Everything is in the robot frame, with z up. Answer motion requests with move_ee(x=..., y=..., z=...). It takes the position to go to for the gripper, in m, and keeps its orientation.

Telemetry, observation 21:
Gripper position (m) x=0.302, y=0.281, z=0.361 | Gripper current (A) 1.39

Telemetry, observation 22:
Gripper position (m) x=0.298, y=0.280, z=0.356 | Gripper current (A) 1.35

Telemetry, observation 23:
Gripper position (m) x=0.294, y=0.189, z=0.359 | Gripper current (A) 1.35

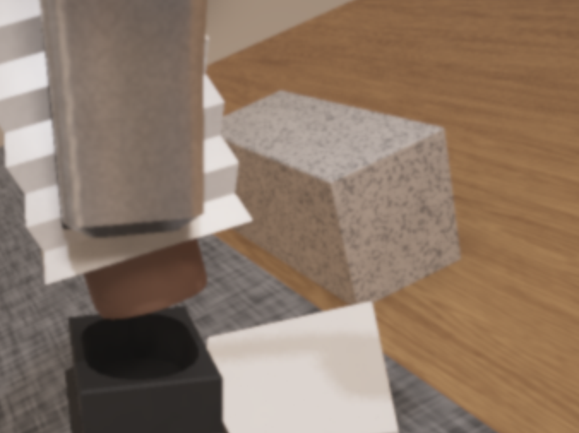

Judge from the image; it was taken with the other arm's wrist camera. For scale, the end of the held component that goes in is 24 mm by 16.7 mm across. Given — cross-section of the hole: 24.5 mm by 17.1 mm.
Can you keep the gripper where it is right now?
move_ee(x=0.294, y=0.189, z=0.359)

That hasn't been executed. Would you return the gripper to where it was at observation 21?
move_ee(x=0.302, y=0.281, z=0.361)

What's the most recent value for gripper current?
1.35 A
